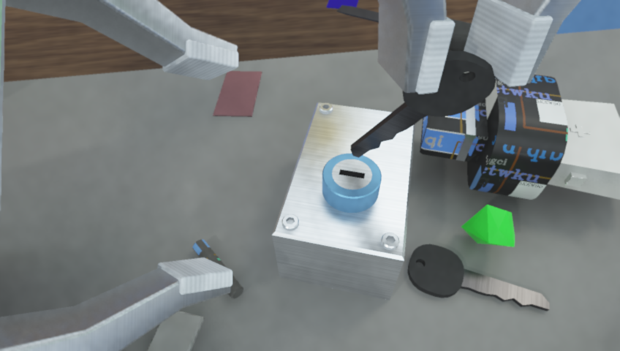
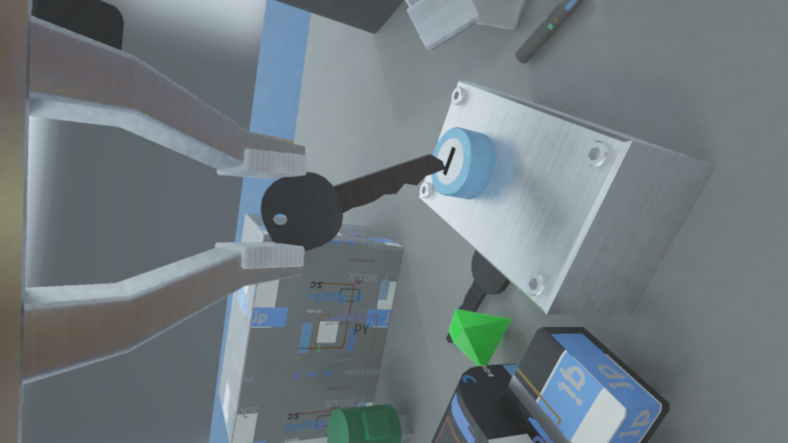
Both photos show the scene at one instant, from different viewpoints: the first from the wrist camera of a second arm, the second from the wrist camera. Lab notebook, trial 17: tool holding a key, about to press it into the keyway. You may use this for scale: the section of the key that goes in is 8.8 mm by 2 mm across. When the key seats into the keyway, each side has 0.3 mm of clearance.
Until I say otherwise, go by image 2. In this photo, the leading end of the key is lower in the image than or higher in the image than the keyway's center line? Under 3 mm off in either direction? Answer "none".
none
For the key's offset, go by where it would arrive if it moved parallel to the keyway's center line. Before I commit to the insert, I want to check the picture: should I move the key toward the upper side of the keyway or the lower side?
Move it toward the upper side in the picture.
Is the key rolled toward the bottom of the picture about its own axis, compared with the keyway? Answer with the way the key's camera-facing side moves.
No
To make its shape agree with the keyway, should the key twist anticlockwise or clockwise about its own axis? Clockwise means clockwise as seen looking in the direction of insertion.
Clockwise
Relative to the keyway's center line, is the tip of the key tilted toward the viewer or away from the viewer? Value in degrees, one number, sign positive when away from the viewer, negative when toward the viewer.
-15.2
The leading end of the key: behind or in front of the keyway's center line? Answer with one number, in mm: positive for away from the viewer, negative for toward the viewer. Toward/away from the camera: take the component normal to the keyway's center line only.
-5
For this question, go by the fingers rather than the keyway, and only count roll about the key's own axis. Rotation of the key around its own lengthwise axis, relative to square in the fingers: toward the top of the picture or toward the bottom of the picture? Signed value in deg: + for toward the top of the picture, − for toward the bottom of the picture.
-14.5
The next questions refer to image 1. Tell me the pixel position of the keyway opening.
(351, 174)
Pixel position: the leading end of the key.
(355, 154)
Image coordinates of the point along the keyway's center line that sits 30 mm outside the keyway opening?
(358, 111)
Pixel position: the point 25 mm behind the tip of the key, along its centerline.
(400, 121)
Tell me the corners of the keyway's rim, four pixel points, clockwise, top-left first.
(340, 169), (365, 173), (364, 178), (338, 174)
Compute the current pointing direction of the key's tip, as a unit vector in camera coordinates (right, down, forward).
[-0.47, 0.37, 0.80]
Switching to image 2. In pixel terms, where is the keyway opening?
(449, 161)
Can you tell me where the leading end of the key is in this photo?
(443, 164)
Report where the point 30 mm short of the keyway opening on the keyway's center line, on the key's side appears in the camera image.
(364, 143)
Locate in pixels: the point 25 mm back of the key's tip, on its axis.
(365, 190)
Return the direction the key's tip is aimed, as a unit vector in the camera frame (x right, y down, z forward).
[0.94, -0.33, 0.13]
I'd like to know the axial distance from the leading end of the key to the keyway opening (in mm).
5
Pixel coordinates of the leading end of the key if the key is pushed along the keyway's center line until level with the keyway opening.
(457, 167)
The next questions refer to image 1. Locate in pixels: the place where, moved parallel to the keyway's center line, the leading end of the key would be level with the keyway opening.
(354, 163)
